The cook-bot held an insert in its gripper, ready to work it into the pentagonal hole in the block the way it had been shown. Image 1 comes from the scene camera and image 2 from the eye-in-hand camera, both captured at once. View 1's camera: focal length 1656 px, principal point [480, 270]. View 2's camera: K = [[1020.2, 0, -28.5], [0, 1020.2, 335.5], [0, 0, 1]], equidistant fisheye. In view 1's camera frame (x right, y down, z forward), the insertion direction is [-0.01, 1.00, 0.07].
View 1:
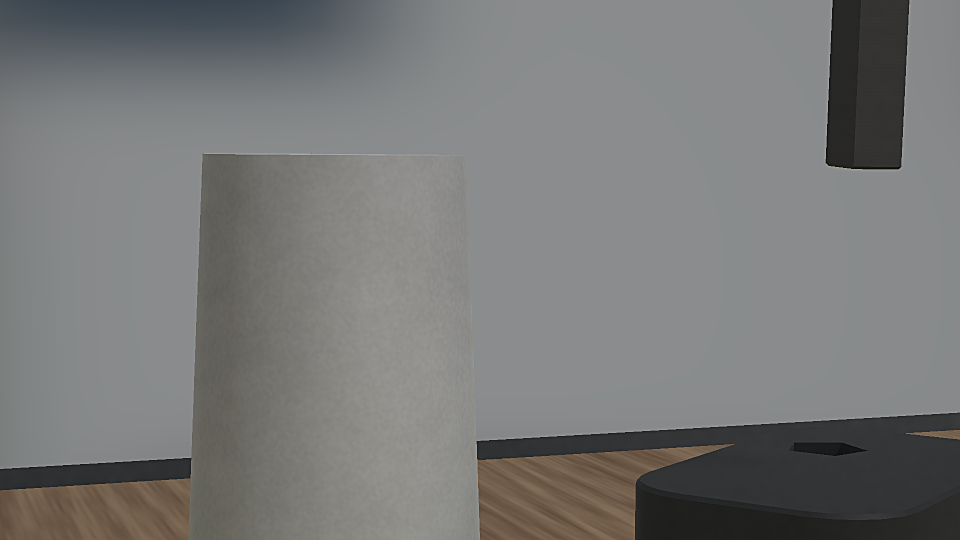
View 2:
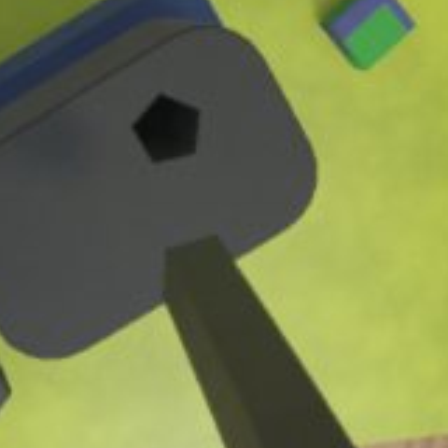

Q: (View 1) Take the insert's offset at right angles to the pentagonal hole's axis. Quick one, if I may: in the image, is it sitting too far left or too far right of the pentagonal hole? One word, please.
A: right
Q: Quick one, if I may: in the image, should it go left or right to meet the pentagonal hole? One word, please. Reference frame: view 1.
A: left
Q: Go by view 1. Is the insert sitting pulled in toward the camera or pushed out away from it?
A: Pulled in toward the camera, 12.9 mm.
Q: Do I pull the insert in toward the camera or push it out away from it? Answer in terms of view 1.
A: Push it out away from the camera, 12.9 mm.
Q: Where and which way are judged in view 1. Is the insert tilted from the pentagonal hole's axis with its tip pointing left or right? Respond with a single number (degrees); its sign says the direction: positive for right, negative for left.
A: -1.2
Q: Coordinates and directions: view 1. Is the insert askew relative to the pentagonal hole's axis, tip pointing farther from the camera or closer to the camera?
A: farther
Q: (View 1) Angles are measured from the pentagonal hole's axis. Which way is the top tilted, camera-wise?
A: Toward the camera.
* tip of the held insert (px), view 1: [866, 167]
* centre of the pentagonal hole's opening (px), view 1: [825, 448]
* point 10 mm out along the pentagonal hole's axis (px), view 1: [826, 385]
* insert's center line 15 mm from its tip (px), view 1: [871, 64]
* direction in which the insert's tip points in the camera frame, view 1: [-0.01, 0.99, 0.13]
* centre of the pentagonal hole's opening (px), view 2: [168, 129]
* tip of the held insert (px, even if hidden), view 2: [199, 273]
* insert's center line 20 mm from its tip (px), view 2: [230, 329]
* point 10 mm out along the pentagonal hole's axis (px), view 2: [178, 137]
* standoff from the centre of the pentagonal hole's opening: 44.5 mm
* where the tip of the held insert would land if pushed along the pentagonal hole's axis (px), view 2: [147, 205]
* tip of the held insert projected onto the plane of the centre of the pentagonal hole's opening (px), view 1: [859, 464]
